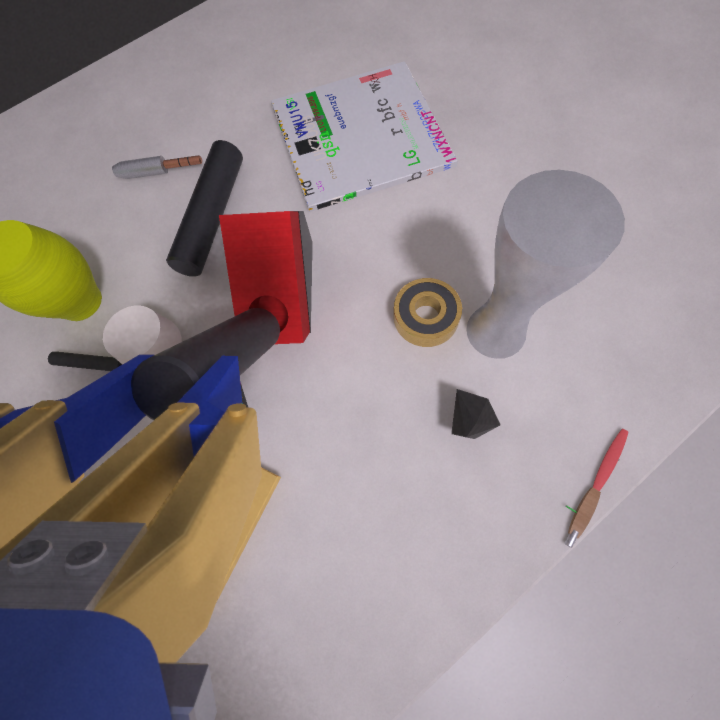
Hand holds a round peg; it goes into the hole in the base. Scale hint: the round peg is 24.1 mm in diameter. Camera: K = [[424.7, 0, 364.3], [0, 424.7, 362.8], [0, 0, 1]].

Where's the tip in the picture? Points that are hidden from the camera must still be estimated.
x=259, y=328
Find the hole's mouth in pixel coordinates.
x=268, y=315
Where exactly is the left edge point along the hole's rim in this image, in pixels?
x=248, y=315
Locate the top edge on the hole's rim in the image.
x=266, y=295
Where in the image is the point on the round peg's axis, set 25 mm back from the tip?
x=245, y=338
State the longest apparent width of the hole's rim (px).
42
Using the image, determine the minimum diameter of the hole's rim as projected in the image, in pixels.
38
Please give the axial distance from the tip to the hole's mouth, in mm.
21.0
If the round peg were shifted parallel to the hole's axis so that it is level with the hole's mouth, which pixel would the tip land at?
x=268, y=320
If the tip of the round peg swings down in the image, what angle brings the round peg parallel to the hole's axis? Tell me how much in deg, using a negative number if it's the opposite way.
-3
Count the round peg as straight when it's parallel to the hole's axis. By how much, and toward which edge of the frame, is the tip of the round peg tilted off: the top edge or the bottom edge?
3° toward the bottom edge
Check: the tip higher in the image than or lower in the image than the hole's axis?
lower
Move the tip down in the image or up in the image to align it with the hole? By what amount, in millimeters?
2.9 mm up
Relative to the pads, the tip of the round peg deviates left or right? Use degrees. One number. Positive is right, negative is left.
2
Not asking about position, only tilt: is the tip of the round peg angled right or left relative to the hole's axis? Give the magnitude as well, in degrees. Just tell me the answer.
1° right
